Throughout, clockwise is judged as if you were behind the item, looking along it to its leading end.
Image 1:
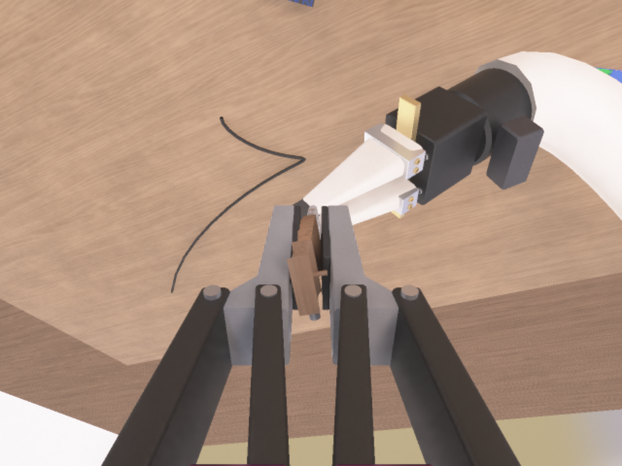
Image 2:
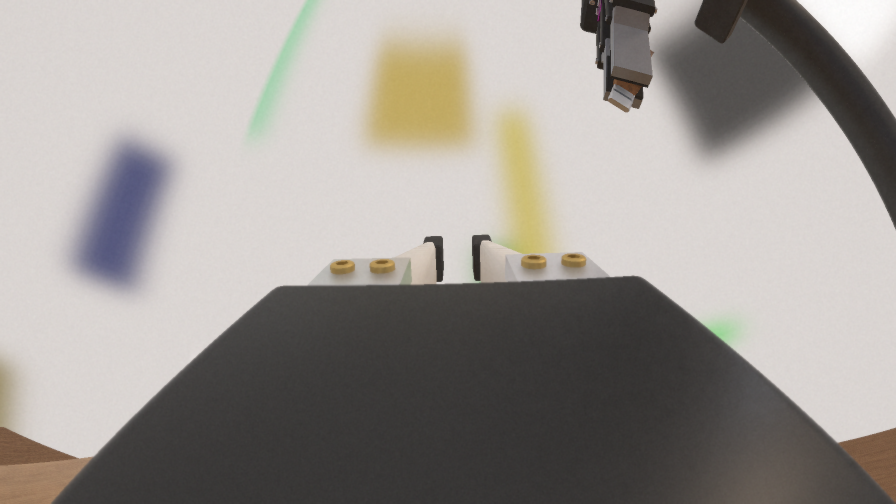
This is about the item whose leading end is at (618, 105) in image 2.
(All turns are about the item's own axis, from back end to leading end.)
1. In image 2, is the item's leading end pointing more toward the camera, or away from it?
Toward

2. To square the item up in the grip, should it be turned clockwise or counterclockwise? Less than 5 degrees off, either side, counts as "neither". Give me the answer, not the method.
Clockwise

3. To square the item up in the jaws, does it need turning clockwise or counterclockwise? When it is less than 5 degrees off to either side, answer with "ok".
Clockwise
